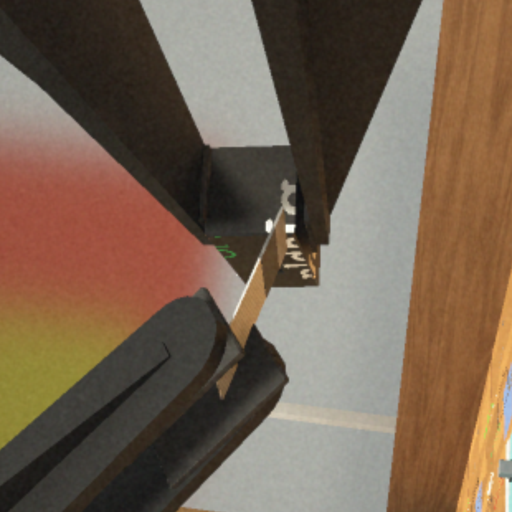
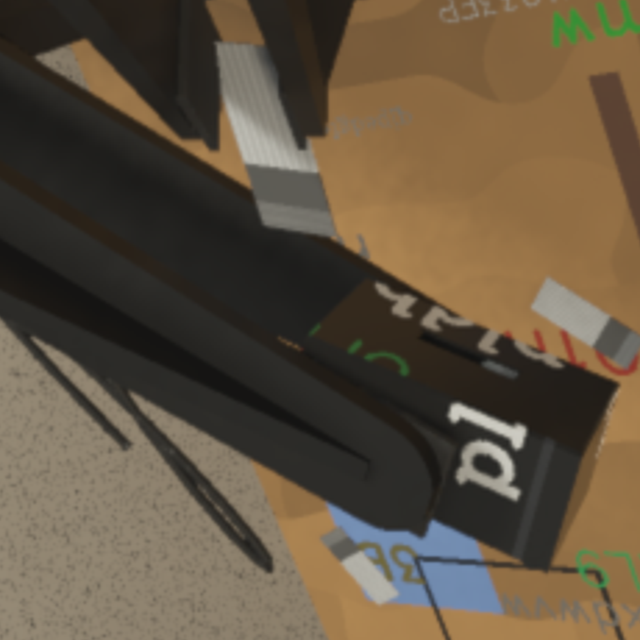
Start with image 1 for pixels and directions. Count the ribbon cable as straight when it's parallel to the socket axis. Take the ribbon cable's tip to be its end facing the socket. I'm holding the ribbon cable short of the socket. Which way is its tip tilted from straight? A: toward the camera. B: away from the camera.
B
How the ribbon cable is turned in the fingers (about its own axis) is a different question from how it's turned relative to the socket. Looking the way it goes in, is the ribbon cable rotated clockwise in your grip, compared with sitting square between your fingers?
Yes
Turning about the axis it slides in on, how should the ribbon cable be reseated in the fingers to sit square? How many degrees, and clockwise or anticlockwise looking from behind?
29 degrees anticlockwise
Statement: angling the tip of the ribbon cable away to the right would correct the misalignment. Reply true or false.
false
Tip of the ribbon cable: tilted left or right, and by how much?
Right by 18°
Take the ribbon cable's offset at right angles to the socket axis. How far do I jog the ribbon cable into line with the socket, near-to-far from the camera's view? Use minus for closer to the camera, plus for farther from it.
+28.2 mm
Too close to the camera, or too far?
Too close.
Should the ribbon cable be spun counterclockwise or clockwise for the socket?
Counterclockwise
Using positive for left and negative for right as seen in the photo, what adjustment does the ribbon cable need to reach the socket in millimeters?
+1.7 mm
